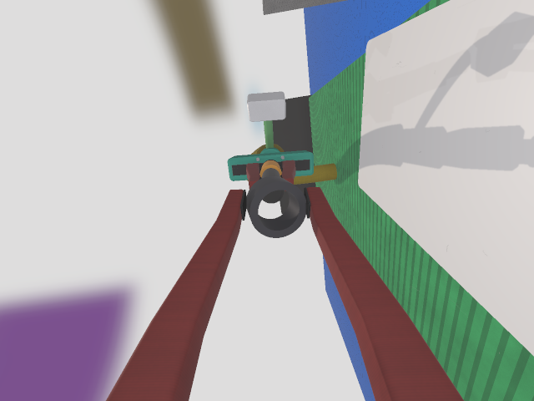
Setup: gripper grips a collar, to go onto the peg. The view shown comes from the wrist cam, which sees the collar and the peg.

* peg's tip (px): (271, 192)
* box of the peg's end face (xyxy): [261, 182, 281, 201]
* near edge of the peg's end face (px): (271, 182)
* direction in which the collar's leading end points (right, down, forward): [-0.23, -0.27, 0.93]
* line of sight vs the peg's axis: 15°
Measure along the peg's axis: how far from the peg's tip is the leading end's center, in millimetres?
Hard to tell from nearly end-on: probably 4 to 20 mm. A side view would settle it.
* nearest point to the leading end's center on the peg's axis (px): (271, 197)
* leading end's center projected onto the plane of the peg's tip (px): (271, 196)
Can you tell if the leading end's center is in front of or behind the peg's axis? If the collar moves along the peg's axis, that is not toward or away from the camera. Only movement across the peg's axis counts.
behind
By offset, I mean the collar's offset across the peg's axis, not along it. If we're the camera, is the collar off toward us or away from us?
away from us
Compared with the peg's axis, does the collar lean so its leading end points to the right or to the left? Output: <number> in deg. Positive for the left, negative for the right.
13
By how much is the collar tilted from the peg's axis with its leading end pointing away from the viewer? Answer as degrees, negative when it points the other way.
1
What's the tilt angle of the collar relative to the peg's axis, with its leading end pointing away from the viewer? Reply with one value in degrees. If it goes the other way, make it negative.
1
